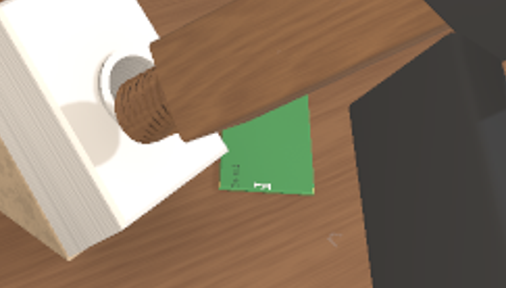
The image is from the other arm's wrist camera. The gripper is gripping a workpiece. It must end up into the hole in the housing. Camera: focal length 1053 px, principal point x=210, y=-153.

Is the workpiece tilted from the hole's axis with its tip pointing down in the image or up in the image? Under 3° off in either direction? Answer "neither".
Up
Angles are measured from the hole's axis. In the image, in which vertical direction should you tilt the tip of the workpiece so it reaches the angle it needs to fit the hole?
Down
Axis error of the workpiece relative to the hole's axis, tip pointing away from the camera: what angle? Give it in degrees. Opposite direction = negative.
-4
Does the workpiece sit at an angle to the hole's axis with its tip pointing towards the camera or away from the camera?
Towards
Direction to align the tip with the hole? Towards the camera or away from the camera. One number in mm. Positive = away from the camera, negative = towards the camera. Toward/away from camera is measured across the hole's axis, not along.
9
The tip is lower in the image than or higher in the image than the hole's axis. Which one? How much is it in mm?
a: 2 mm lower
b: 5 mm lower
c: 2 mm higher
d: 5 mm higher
b
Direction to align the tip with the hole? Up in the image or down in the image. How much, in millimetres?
Up, 5 mm
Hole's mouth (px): x=139, y=87
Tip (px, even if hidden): x=140, y=111
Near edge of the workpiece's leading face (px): x=120, y=125
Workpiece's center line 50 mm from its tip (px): x=283, y=42
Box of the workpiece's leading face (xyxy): [114, 81, 164, 142]
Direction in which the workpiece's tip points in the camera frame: [-0.63, 0.44, 0.64]
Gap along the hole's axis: 8 mm
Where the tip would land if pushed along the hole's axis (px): x=123, y=122
